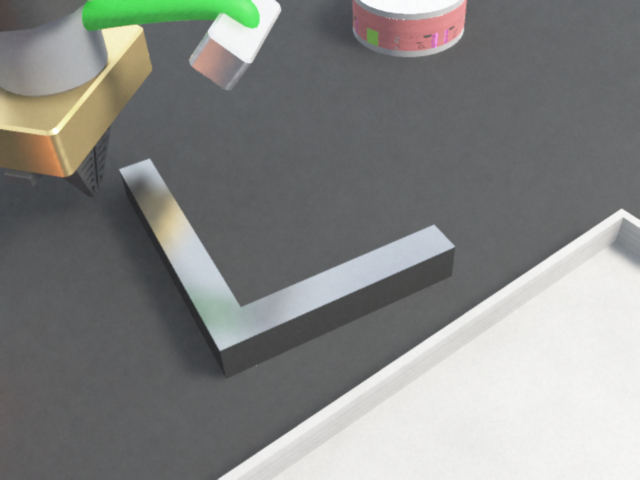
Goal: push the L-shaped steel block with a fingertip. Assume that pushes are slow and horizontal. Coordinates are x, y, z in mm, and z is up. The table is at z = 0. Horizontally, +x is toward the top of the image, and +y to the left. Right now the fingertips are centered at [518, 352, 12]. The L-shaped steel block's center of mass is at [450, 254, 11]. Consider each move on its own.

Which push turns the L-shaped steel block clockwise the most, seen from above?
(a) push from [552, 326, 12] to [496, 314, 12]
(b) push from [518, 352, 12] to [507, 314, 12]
(b)

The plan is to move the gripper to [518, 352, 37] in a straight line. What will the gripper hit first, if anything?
Nothing

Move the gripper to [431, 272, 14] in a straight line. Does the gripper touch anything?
Yes.

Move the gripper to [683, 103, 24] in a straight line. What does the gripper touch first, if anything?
The L-shaped steel block
